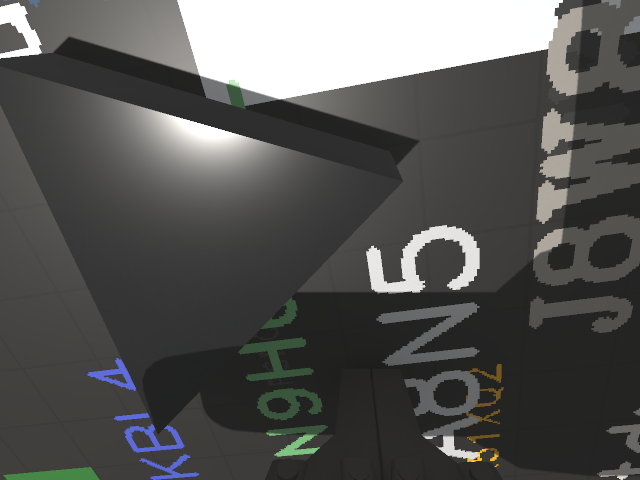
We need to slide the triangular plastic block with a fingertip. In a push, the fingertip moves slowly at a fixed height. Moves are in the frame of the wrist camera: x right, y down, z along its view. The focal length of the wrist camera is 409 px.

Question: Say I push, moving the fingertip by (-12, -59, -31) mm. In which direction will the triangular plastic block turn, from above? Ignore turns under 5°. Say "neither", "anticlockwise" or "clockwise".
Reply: anticlockwise

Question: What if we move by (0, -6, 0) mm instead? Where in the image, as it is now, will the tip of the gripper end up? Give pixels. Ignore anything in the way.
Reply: (369, 371)

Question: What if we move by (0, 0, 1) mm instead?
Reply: (369, 389)

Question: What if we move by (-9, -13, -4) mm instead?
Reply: (337, 351)

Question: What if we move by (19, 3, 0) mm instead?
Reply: (434, 402)
